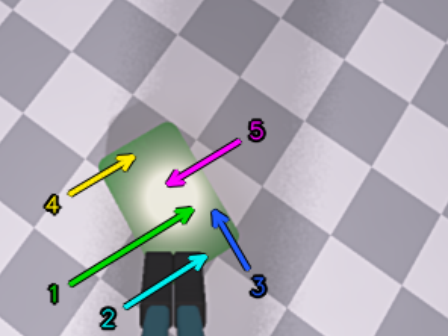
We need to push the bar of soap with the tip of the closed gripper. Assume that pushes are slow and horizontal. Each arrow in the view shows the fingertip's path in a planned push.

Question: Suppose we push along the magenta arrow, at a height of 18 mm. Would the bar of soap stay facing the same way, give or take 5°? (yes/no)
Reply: no
